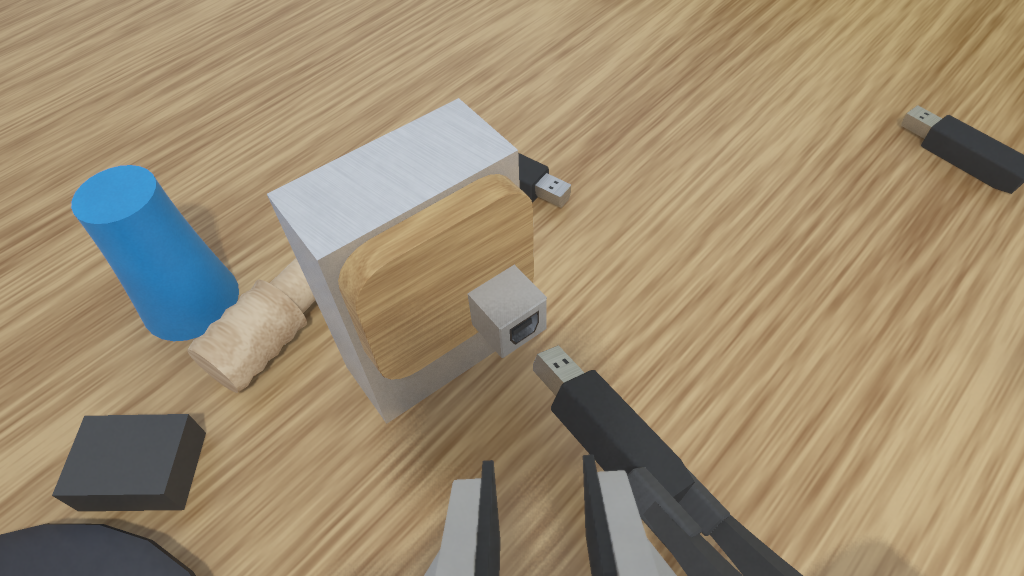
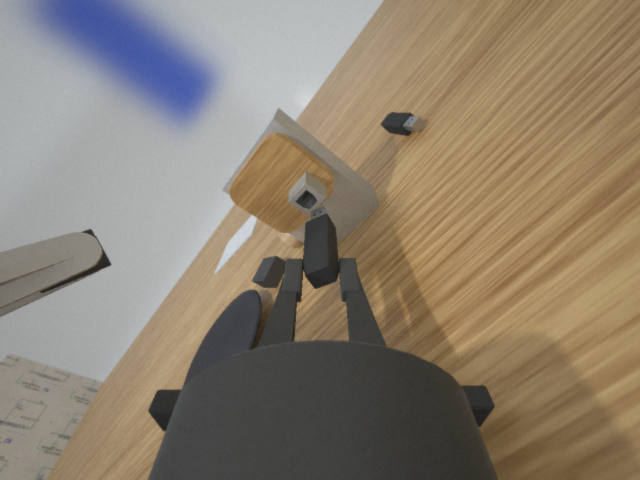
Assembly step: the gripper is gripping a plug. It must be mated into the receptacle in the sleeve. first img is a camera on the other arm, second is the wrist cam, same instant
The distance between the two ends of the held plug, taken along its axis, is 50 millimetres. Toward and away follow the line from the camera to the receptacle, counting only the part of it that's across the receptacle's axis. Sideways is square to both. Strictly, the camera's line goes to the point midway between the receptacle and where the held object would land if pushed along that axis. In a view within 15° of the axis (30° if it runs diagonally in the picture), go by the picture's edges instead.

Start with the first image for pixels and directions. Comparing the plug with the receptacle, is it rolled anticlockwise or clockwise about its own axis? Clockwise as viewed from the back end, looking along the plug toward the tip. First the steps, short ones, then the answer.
Across its tip, its midline runs from (533, 362) to (553, 353)
Matched to the receptacle, that would run from (532, 365) to (554, 350)
So it's rolled about 22° clockwise
So: Clockwise
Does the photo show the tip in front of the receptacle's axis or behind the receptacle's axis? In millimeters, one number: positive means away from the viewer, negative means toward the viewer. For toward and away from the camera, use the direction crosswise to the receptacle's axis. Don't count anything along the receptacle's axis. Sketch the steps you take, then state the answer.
The first image: tip at (543, 358), receptacle at (524, 329)
The second image: tip at (320, 213), receptacle at (307, 200)
Let g be the gap along the axis, d the offset away from the first image's camera, and s the offset to the right in the first image
s ≈ -1.5 mm
In the first image it looks 9.4 mm out along the axis: 0.9 g + 0.44 d = 9.4
In the second image it looks 7.8 mm across the axis (right is positive): 0.97 d + 0.26 s = 7.8
Solving: g = 6.3 mm, d = 8.4 mm
So: 8.4
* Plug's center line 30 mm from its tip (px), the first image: (617, 438)
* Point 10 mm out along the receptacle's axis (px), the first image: (548, 354)
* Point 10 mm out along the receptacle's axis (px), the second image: (306, 209)
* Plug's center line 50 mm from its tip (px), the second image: (321, 277)
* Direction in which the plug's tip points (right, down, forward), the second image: [-0.01, -0.58, 0.81]
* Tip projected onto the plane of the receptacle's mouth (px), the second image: (320, 207)
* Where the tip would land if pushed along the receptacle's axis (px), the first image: (529, 342)
